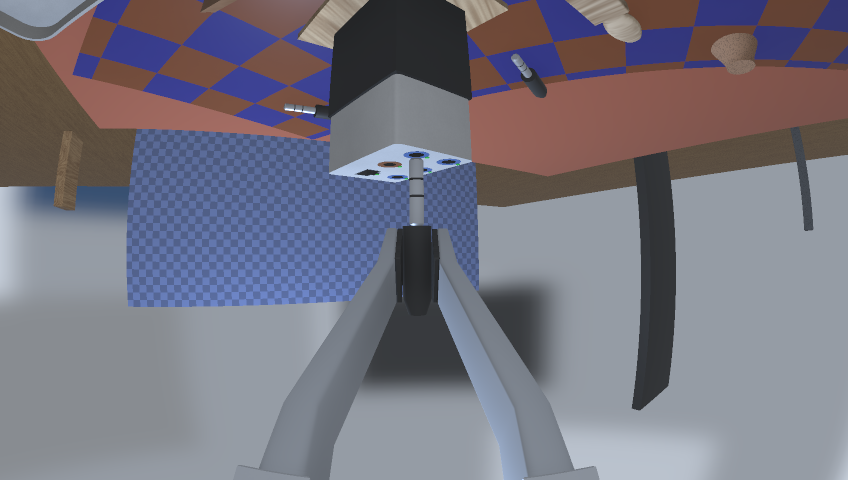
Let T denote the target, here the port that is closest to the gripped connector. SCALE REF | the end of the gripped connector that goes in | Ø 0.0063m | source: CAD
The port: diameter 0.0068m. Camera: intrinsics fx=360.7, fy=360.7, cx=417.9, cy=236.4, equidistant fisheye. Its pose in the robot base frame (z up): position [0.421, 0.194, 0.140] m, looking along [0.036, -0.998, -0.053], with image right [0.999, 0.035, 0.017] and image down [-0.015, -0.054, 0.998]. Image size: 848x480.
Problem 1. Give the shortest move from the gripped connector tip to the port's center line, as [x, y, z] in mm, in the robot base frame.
[0.1, 0.1, 0.0]

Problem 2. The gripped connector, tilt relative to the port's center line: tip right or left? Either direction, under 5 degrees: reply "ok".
ok

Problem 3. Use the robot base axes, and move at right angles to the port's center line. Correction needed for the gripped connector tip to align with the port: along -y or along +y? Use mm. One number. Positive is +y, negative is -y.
0.1

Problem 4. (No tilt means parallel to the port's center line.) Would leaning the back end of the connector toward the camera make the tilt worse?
No

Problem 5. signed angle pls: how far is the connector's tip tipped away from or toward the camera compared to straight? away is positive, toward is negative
-3°

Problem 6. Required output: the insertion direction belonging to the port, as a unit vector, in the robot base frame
[0.00, 0.00, -1.00]

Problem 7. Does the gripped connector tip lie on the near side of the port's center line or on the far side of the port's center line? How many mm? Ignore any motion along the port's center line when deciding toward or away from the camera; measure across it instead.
0.1 mm to the far side

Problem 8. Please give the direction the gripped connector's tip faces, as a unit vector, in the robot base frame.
[0.01, 0.05, -1.00]
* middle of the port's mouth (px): x=416, y=154
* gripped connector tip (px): x=416, y=158
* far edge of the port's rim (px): x=416, y=157
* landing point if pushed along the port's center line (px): x=416, y=155
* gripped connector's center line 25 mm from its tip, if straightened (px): x=417, y=214
